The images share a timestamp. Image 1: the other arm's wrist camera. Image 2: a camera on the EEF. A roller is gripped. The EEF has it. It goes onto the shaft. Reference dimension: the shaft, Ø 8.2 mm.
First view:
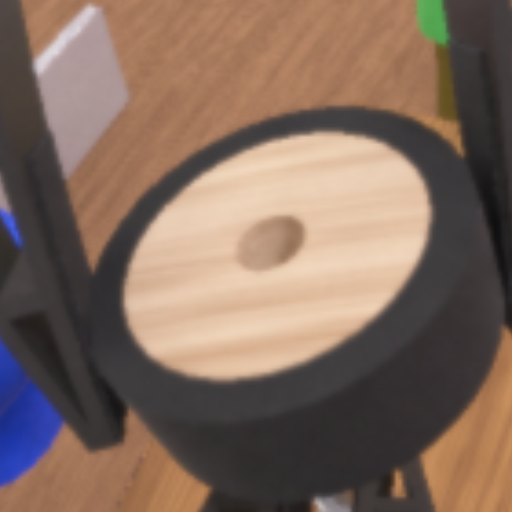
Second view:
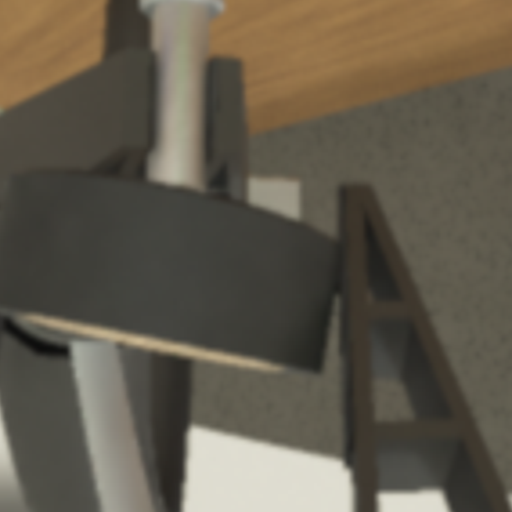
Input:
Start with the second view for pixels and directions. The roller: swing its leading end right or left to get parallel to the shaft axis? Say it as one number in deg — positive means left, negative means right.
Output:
11
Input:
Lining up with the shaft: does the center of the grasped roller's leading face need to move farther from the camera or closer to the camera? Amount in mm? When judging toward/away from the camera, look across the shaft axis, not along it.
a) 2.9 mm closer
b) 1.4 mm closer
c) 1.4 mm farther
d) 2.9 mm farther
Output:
d
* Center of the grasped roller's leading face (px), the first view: (319, 337)
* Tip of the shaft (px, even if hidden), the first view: (328, 376)
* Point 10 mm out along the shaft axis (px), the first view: (317, 326)
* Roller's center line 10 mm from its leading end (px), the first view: (292, 285)
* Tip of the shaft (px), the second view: (176, 189)
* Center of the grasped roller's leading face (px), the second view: (173, 218)
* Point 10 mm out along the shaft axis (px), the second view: (175, 260)
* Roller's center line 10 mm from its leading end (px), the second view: (159, 289)
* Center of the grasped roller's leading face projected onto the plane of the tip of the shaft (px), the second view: (174, 185)
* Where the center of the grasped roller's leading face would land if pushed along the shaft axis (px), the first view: (324, 359)
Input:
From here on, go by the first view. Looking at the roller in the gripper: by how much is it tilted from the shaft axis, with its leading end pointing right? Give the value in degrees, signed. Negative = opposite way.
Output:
11
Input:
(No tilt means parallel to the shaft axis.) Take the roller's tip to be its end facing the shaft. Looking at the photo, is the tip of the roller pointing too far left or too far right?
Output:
It's pointing too far right.
